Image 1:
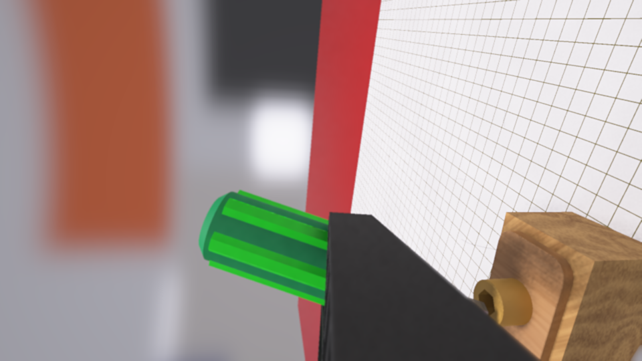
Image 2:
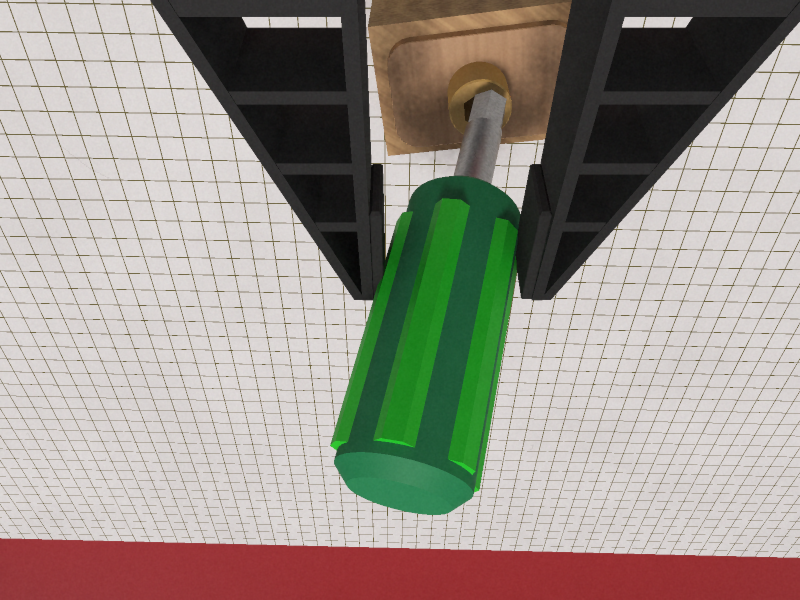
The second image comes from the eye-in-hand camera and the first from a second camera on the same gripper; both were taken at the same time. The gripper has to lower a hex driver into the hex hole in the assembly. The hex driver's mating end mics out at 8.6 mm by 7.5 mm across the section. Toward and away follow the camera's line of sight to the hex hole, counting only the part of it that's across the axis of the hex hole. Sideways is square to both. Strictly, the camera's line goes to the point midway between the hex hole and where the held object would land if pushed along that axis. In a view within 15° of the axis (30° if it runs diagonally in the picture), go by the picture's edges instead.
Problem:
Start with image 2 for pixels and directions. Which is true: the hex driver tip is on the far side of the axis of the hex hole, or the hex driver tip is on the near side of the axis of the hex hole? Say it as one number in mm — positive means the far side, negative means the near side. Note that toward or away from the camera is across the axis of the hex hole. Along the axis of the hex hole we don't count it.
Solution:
-3
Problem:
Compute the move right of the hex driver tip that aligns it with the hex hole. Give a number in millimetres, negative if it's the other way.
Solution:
-3
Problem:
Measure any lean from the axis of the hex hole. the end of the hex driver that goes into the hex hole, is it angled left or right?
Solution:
right
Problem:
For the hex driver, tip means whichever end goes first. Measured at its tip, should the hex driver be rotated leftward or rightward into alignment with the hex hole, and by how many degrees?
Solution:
Leftward, 16°
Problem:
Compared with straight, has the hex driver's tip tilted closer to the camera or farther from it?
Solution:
Closer to the camera.
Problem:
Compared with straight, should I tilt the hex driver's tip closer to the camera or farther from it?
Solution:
Farther from the camera.
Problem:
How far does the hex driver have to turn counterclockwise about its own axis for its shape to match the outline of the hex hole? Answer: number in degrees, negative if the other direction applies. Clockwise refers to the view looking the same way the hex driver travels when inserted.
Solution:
+7
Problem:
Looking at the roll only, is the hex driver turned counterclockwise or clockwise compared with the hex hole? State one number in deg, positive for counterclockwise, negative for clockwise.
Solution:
-7
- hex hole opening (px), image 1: [486, 302]
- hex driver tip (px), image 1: [482, 315]
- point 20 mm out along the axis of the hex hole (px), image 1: [432, 306]
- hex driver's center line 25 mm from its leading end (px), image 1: [411, 291]
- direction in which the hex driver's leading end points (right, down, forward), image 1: [0.95, 0.32, -0.01]
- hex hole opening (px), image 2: [480, 110]
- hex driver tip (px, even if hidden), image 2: [490, 102]
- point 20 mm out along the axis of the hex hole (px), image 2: [486, 149]
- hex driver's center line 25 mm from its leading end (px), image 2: [472, 179]
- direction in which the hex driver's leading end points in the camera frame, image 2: [0.23, -0.84, 0.50]
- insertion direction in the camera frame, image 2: [0.02, -0.66, 0.75]
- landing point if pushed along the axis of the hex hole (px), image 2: [489, 96]
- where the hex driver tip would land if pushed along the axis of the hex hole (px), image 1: [491, 315]
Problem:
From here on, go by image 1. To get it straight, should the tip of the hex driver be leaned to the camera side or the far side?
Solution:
Lean it 3° to the far side.
